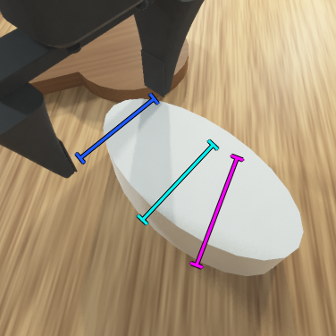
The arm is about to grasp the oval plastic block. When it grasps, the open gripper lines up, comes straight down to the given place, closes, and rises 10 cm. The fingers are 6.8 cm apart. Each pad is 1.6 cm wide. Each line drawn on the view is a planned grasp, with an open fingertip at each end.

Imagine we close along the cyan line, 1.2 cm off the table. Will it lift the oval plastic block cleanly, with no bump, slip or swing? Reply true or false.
true
